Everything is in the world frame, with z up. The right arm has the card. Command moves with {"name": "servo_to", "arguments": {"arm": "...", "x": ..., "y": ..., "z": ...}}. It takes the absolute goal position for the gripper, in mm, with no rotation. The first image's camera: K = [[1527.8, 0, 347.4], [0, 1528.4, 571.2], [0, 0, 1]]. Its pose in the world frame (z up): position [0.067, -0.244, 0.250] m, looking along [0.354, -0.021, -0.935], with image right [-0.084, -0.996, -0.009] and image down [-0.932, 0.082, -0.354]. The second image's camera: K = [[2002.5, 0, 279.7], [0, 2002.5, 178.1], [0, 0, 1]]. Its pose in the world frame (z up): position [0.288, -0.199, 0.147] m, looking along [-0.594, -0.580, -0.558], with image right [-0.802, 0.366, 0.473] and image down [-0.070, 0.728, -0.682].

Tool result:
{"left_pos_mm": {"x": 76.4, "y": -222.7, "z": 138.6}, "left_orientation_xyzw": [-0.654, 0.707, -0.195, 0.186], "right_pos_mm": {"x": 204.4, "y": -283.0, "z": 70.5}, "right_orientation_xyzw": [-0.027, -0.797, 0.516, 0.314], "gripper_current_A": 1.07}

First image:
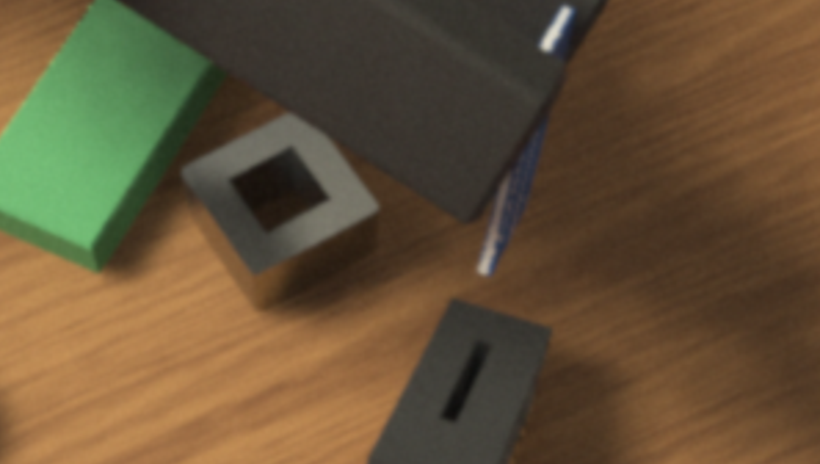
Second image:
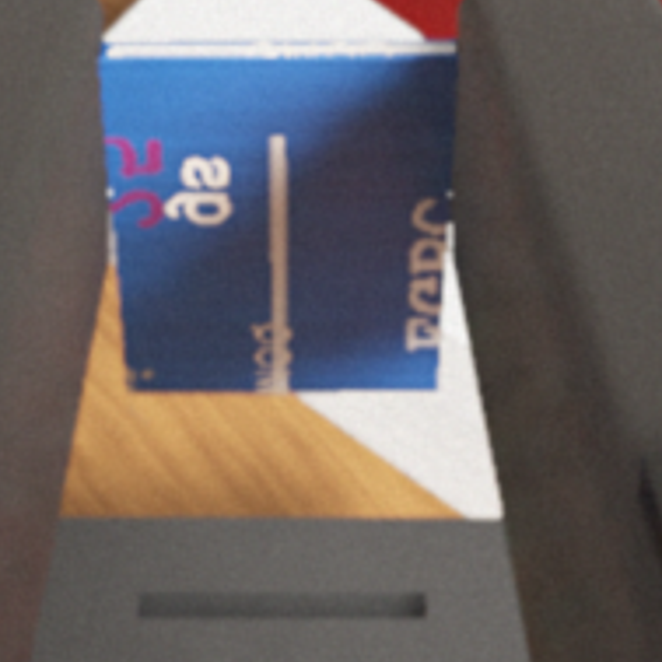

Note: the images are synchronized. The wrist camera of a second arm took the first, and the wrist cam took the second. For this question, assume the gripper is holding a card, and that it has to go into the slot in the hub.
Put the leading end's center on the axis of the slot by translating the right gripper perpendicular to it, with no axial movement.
{"name": "servo_to", "arguments": {"arm": "right", "x": 204.4, "y": -282.9, "z": 70.5}}
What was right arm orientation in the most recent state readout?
[-0.027, -0.797, 0.516, 0.314]
